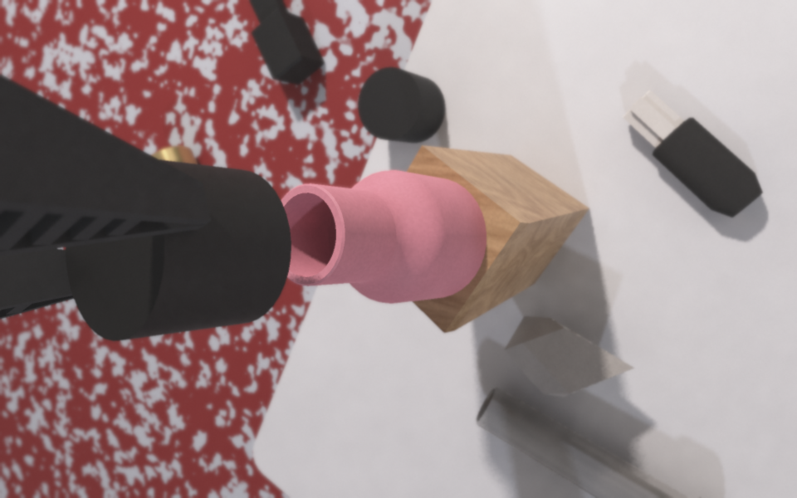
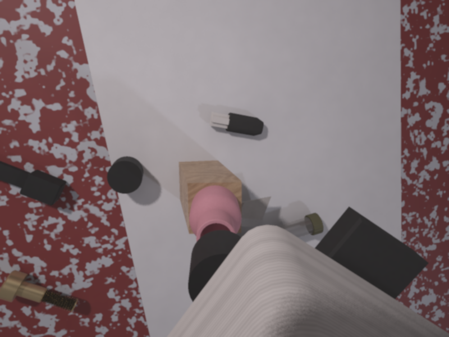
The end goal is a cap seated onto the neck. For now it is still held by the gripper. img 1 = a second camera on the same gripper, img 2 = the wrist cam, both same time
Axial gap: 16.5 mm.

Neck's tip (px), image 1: (304, 234)
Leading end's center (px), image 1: (238, 246)
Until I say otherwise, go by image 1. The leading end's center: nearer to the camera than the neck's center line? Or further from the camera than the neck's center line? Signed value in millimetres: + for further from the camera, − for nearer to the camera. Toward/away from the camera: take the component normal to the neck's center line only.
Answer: 0
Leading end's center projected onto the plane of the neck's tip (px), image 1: (306, 246)
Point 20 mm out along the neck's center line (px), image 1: (220, 232)
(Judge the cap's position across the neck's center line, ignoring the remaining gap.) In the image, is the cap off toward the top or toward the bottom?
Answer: Bottom
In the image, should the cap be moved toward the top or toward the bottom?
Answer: Top
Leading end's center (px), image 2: (220, 257)
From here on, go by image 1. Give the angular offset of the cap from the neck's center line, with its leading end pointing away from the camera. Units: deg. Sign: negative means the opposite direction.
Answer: 0
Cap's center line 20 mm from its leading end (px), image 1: (129, 247)
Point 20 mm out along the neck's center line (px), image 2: (216, 257)
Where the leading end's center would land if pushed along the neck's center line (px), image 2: (219, 241)
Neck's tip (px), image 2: (216, 238)
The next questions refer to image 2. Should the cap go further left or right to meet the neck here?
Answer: left
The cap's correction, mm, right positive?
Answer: -2 mm
